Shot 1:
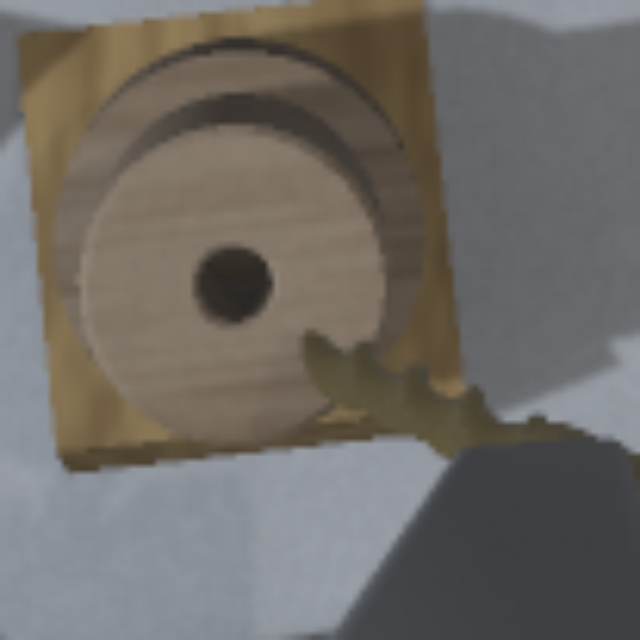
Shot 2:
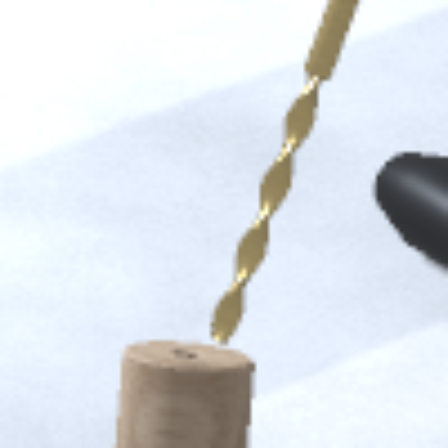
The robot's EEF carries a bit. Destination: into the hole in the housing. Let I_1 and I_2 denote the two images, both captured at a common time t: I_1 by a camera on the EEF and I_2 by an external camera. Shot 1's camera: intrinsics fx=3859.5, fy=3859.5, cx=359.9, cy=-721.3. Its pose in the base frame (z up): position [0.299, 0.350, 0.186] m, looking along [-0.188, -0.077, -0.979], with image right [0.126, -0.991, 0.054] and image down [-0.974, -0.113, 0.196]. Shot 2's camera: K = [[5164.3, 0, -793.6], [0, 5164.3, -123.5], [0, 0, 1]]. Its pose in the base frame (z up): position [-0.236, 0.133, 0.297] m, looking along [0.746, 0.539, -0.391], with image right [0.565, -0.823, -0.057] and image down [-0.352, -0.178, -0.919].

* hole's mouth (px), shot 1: [235, 285]
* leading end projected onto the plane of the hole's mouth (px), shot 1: [323, 350]
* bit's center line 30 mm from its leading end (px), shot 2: [314, 80]
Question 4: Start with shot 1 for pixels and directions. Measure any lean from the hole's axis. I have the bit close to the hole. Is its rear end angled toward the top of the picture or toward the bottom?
Top
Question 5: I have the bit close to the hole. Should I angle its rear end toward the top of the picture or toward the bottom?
Bottom
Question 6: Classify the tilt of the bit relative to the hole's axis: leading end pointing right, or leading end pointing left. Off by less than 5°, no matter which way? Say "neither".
left
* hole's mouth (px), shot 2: [189, 353]
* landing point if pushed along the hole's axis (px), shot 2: [216, 363]
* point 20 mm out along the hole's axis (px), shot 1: [231, 359]
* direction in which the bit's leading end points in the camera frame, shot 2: [-0.30, 0.93, 0.20]
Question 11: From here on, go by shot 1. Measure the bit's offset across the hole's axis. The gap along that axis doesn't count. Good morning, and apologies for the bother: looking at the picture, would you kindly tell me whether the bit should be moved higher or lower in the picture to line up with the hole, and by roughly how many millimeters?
Higher, by 3 mm
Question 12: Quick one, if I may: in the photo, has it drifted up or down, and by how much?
Down, 3 mm
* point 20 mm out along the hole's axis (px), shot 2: [204, 171]
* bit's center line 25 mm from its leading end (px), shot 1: [503, 441]
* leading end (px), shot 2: [218, 339]
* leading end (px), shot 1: [324, 359]
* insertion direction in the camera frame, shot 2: [-0.06, 0.99, 0.11]
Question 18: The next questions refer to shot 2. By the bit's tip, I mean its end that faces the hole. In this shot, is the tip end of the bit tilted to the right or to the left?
It's tilted to the left.
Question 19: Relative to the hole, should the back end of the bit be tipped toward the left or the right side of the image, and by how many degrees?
Toward the left side, 15 degrees
